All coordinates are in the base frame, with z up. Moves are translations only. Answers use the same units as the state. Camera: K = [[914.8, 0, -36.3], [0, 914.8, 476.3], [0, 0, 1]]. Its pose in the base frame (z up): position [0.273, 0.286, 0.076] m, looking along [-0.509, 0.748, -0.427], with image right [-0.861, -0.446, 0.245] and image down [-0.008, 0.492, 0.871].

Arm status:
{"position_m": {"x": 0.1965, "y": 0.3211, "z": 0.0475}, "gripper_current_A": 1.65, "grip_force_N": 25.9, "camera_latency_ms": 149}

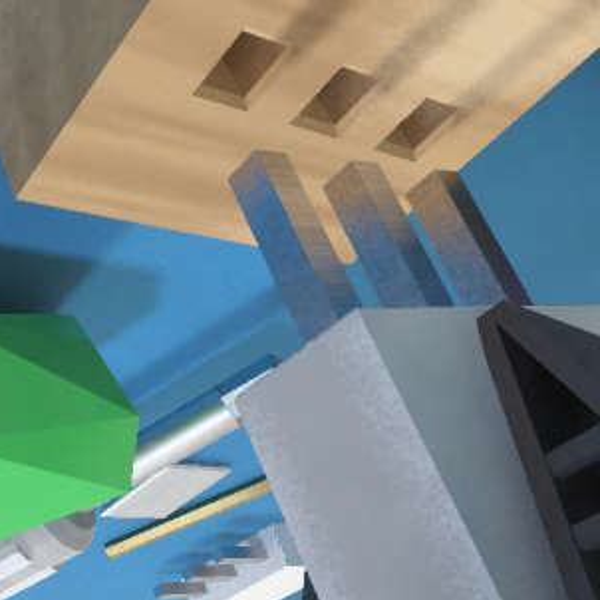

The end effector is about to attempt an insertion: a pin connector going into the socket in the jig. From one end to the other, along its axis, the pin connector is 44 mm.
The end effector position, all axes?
{"x": 0.1965, "y": 0.3211, "z": 0.0475}

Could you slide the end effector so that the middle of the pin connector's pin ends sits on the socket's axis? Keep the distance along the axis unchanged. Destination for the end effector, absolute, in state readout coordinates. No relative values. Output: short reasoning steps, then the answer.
Now at {"x": 0.1965, "y": 0.3211, "z": 0.0475}
Move by {"x": 0.0018, "y": -0.0033, "z": 0.0000}
x: 0.1965 + 0.0018 = 0.1983
y: 0.3211 - 0.0033 = 0.3178
z: 0.0475 + 0.0000 = 0.0475
Answer: {"x": 0.1983, "y": 0.3178, "z": 0.0475}
